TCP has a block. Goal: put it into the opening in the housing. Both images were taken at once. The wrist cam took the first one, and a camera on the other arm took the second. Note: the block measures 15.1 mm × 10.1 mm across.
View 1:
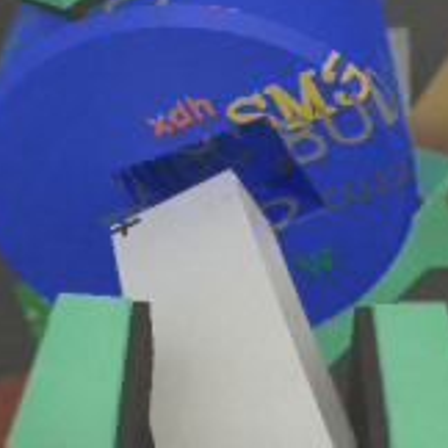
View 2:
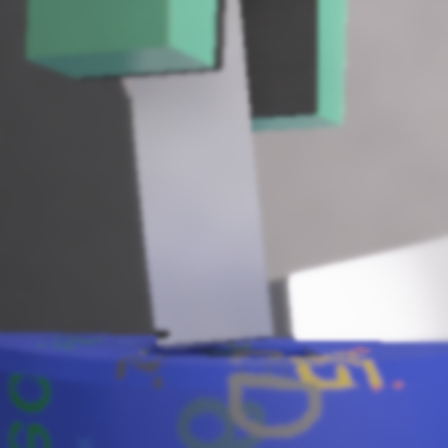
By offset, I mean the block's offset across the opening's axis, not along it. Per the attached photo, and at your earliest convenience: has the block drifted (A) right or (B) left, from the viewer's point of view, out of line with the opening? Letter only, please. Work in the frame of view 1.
B
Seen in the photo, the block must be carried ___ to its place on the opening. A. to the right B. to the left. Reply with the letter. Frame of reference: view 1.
A
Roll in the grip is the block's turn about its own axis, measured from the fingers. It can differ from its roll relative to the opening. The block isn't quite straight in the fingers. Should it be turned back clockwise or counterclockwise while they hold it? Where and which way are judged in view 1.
It should be turned back clockwise, 27 degrees.
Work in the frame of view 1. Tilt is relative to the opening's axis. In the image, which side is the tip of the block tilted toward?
Left
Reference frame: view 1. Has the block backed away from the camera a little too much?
Yes
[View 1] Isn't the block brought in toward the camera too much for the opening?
No
